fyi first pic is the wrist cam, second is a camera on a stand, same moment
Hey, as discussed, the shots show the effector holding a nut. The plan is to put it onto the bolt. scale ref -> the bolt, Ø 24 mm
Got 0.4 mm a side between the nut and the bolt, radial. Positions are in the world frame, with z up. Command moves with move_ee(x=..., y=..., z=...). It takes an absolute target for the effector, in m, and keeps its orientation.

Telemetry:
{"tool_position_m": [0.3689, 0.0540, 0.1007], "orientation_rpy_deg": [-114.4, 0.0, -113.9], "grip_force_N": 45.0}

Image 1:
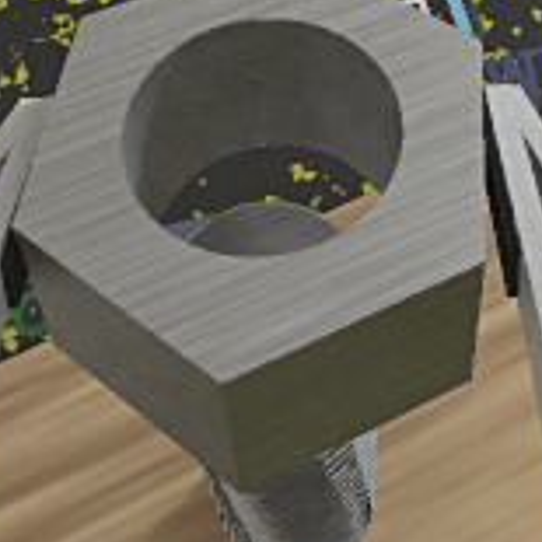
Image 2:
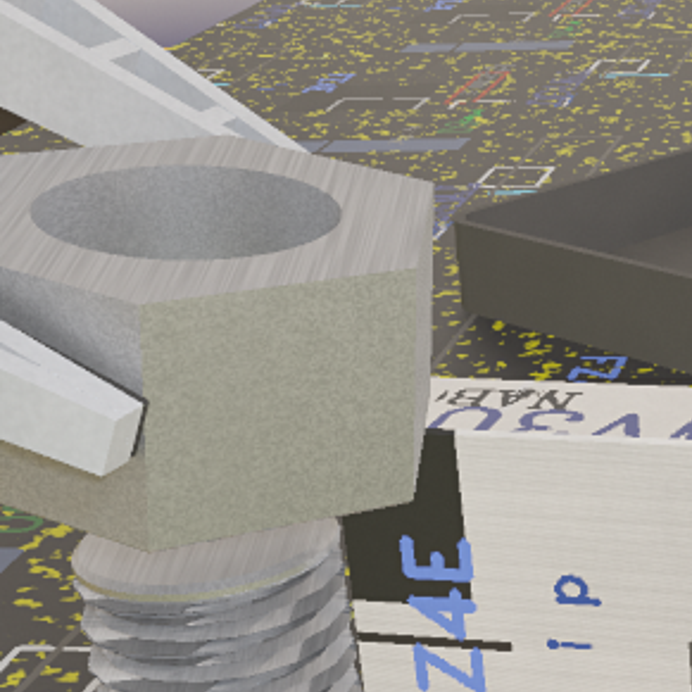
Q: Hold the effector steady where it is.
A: move_ee(x=0.3689, y=0.0540, z=0.1007)

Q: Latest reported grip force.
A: 45.0 N

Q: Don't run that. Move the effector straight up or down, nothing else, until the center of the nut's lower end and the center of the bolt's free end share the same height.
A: move_ee(x=0.3689, y=0.0540, z=0.0911)
